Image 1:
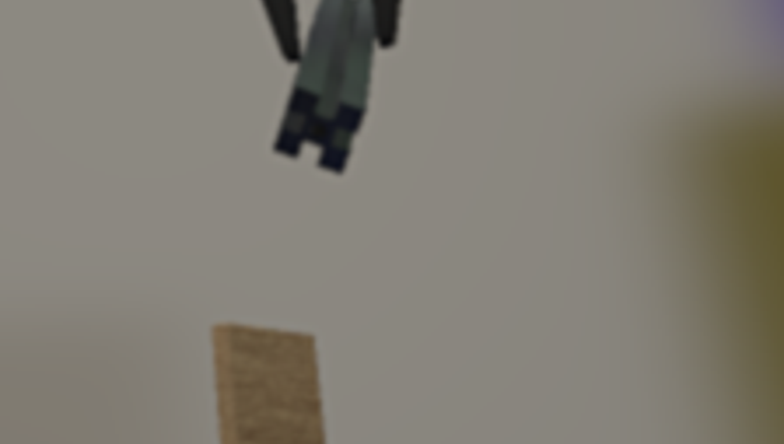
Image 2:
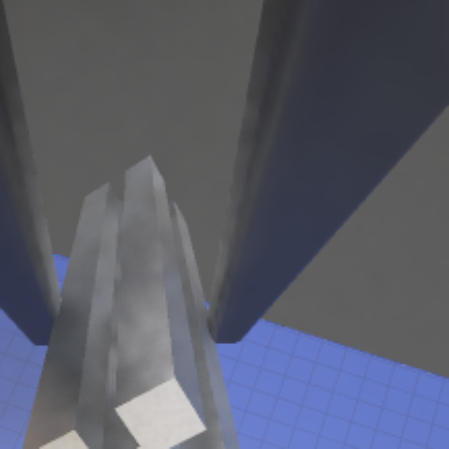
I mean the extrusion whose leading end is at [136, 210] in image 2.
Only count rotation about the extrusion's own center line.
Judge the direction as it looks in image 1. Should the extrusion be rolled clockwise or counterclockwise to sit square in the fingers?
Counterclockwise

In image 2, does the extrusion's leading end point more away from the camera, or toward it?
Away
